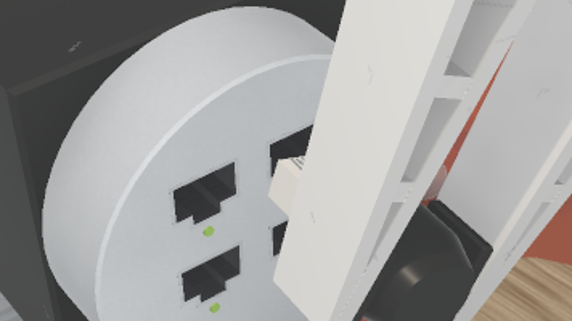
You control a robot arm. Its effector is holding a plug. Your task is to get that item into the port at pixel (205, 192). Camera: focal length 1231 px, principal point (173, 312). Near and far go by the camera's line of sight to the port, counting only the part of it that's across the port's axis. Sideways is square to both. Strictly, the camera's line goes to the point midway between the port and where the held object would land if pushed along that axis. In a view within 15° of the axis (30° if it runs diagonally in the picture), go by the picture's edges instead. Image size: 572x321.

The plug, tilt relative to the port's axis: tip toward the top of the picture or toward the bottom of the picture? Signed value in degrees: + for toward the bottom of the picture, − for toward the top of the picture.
-3
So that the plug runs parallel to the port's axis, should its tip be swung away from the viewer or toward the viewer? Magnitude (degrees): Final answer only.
0°
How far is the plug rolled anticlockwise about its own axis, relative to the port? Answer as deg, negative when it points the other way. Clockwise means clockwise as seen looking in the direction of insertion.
-17
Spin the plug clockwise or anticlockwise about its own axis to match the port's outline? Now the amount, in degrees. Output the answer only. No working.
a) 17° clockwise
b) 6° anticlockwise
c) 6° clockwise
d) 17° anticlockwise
d
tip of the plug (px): (301, 172)
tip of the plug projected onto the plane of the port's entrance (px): (249, 128)
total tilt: 3°
